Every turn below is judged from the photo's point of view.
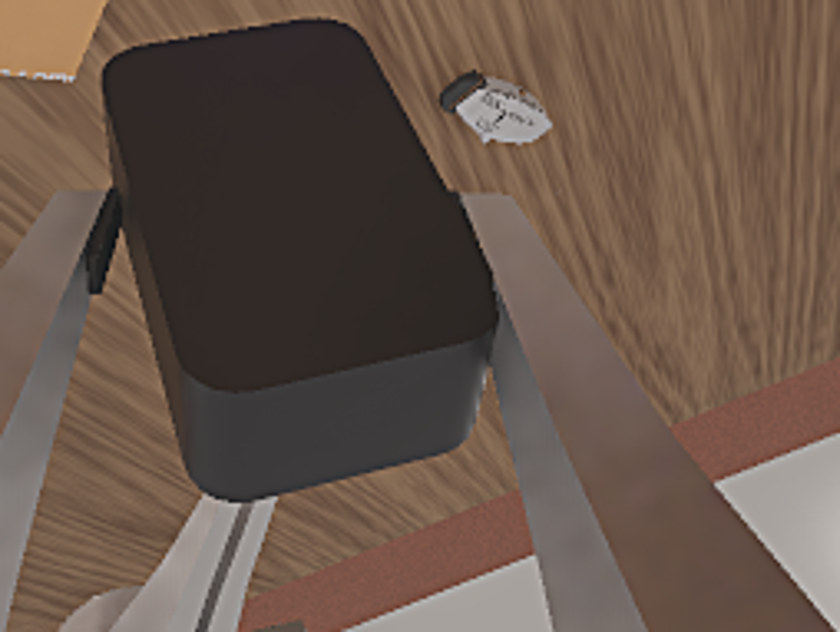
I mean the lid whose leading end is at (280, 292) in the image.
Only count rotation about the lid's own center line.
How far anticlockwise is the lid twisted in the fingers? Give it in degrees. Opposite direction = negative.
+17

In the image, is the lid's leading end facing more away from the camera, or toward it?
Away
